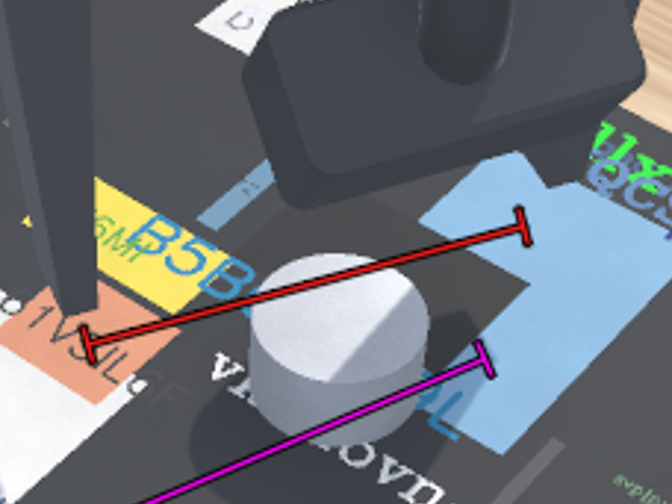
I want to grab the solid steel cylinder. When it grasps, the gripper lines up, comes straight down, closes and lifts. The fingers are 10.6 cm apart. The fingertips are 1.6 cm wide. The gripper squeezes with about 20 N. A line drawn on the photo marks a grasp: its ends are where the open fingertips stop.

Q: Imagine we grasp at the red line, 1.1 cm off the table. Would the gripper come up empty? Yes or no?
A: Yes
